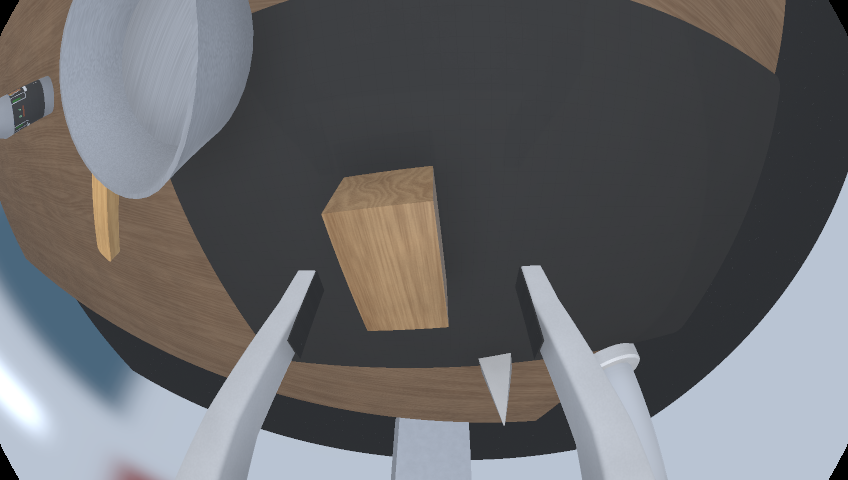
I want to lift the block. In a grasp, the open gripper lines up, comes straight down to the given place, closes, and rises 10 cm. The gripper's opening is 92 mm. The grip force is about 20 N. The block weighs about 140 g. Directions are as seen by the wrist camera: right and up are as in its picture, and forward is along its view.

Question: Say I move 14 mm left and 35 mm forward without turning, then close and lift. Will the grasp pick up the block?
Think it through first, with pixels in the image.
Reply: Open fingertips: (318, 272) and (474, 270)
Their height above the table: 41 mm
Way in: clear.
The fingers overlap it by 4 mm from their tips.
Width at the pads: 56 mm
Once gripped, the pads press on it about 5° from head-on.
Weight: about 140 g
Center of mass: (396, 255), 3 mm horizontally from the middle of where it's gripped
The pads can hold that.
Answer: Yes.

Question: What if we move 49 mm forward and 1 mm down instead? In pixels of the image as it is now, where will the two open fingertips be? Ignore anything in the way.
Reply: (347, 271) and (492, 268)

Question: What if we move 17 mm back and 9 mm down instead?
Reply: (308, 306) and (528, 303)

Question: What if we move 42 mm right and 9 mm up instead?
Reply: (407, 261) and (593, 255)

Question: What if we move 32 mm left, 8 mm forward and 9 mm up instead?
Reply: (270, 258) and (446, 256)

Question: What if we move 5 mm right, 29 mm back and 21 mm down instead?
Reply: (311, 344) and (550, 341)

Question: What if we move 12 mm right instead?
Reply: (344, 281) and (540, 276)
